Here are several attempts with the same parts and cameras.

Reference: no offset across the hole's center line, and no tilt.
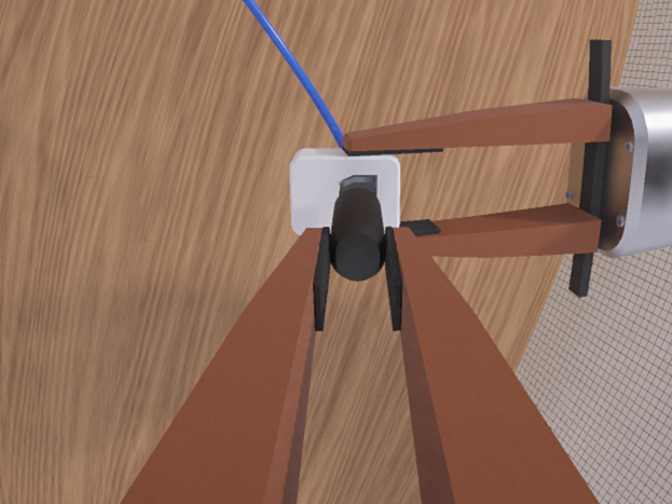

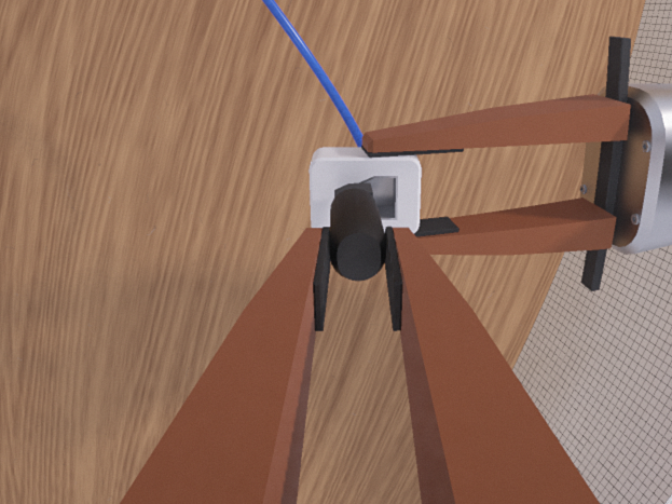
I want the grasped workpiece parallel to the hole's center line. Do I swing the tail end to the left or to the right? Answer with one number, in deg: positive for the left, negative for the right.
3
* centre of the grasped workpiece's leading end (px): x=352, y=204
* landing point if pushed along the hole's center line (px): x=352, y=198

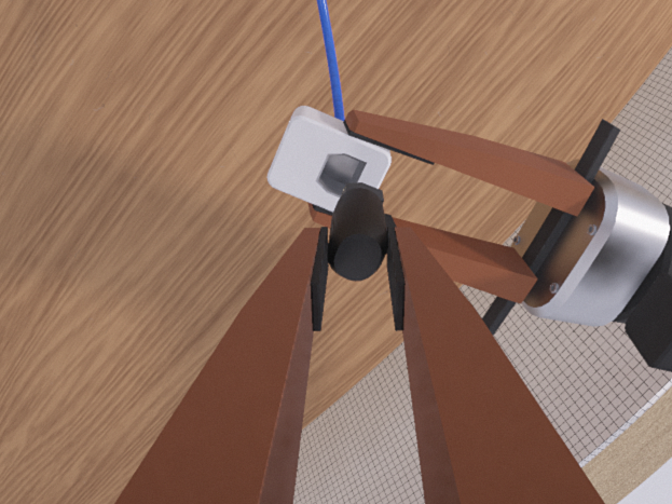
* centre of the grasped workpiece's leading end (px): x=357, y=203
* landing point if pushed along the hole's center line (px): x=357, y=189

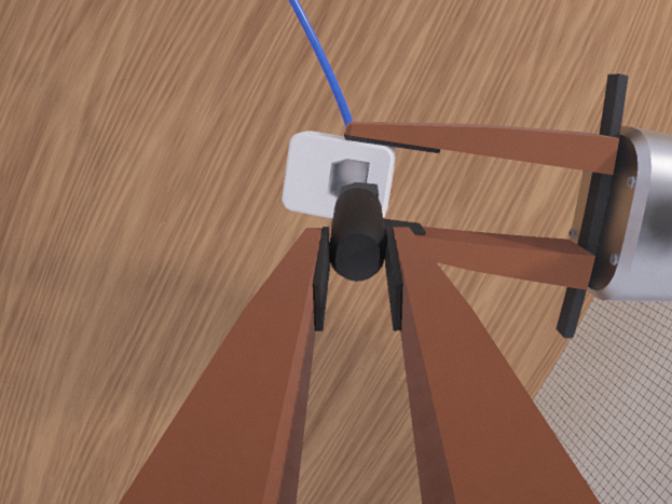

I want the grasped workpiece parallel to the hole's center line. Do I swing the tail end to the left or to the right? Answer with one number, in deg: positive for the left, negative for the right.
8
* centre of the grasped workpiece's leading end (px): x=357, y=203
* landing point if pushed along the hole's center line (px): x=362, y=196

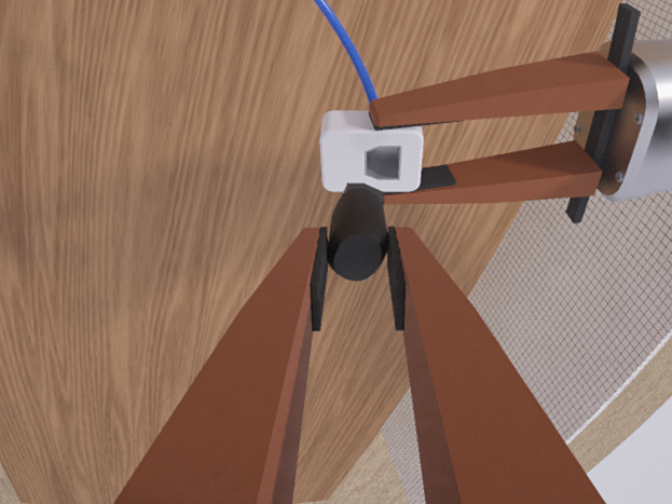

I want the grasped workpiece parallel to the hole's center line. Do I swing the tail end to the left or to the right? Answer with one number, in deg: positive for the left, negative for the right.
1
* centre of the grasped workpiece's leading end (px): x=357, y=203
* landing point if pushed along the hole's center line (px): x=358, y=156

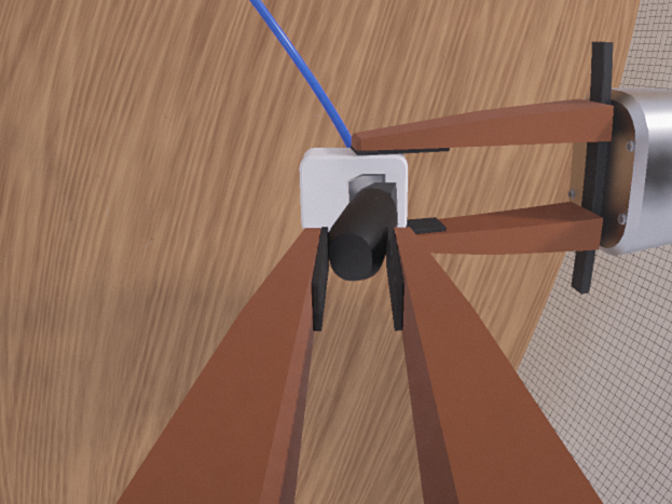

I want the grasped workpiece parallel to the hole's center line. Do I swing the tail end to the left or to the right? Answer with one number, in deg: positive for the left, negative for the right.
-12
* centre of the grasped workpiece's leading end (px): x=379, y=203
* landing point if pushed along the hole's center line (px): x=378, y=193

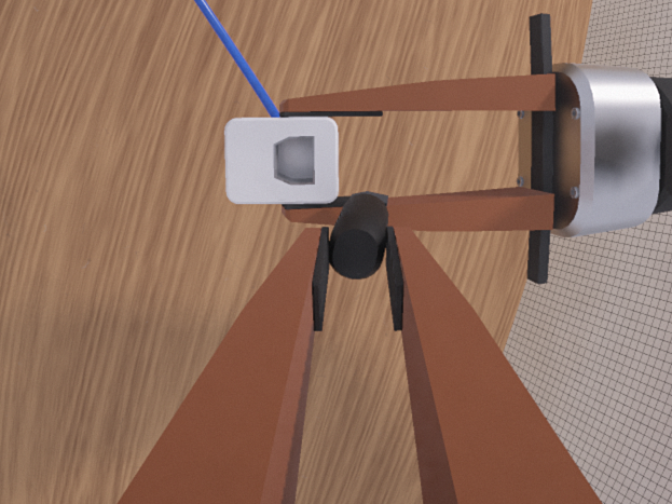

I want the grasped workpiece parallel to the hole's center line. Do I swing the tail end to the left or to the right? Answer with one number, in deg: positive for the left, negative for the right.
-9
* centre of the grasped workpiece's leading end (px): x=366, y=212
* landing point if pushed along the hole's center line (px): x=365, y=211

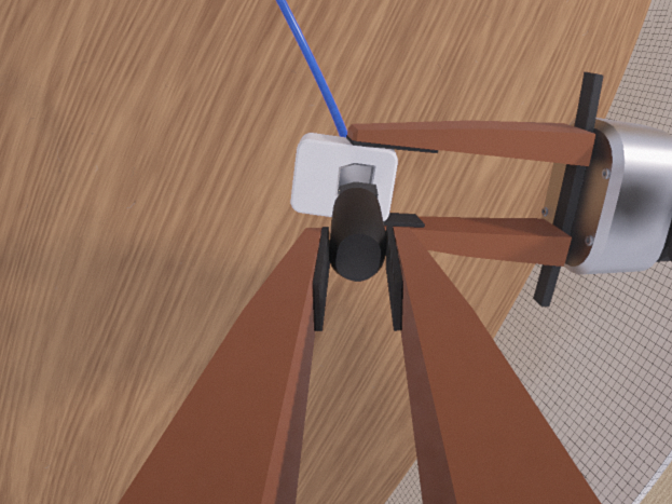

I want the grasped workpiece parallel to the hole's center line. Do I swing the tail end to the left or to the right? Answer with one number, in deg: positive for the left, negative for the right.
1
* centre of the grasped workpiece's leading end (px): x=355, y=202
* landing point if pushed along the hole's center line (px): x=354, y=183
